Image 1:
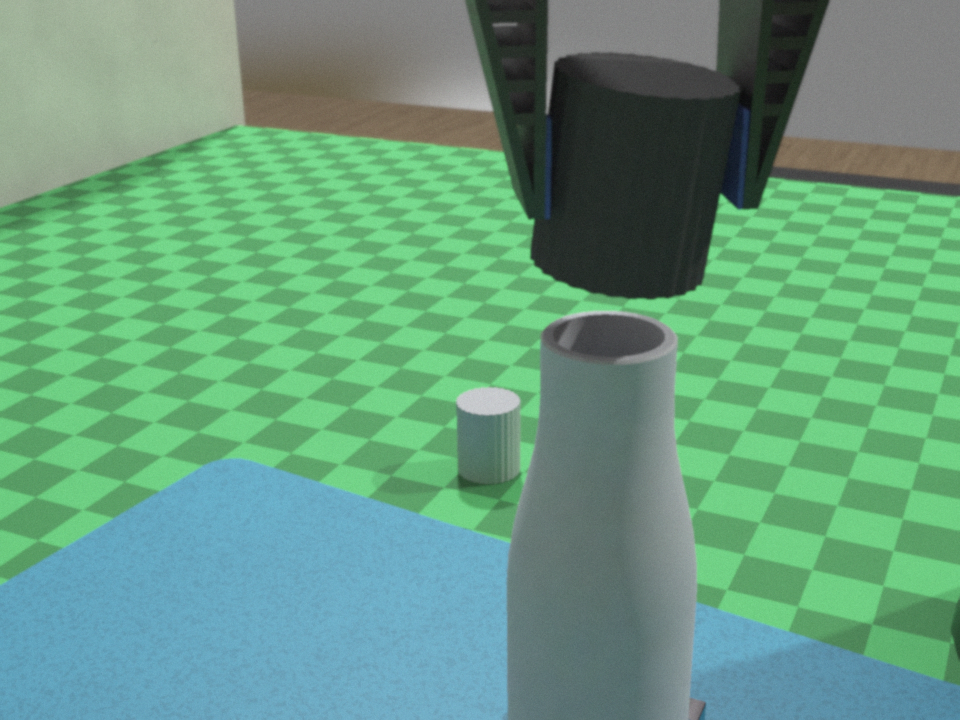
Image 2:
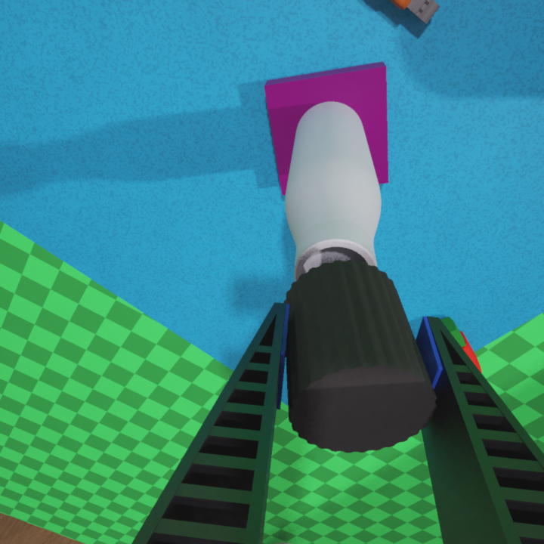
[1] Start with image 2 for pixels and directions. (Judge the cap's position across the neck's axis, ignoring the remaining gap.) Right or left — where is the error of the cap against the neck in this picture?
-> Right
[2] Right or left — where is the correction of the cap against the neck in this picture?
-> Left
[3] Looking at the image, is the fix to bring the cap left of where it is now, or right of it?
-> The fix is to bring it left.
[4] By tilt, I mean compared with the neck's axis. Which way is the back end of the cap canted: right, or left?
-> It's canted right.
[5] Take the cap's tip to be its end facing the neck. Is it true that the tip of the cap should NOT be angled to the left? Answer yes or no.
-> yes
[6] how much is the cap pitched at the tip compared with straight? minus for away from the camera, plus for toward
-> +4°
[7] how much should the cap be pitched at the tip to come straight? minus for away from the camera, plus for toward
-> -4°
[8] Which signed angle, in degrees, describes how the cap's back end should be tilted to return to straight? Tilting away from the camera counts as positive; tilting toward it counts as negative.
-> -4°
